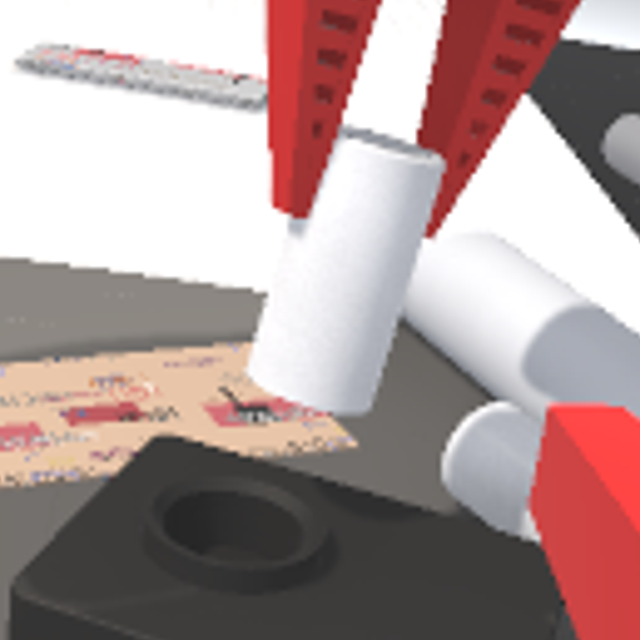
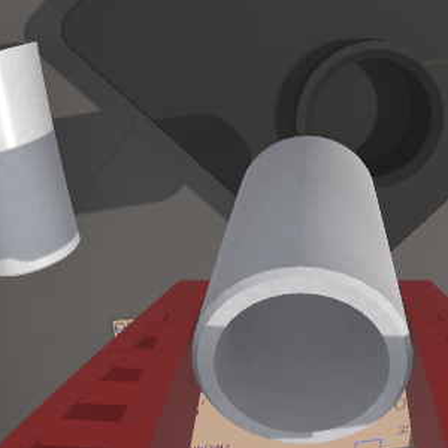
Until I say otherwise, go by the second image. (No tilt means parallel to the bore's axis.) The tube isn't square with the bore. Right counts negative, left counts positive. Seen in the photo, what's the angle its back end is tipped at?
11°
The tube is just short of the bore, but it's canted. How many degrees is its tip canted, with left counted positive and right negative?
-11°
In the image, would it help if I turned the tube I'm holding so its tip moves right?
No
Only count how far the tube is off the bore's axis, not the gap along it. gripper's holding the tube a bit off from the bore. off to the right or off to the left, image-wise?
to the left
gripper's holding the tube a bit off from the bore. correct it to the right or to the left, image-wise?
to the right
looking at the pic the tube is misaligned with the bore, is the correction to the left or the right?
to the right
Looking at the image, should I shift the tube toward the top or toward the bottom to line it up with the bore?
Shift it toward the top of the image.
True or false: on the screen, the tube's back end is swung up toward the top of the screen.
False
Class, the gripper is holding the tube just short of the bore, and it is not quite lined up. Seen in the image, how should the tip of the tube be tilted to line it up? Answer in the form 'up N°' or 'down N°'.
down 3°
